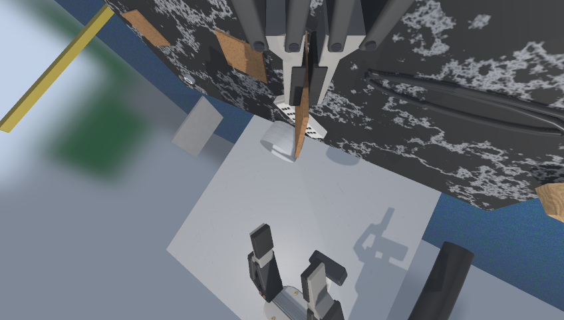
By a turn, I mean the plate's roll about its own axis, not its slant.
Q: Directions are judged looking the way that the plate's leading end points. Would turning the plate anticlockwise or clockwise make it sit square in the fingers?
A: Anticlockwise
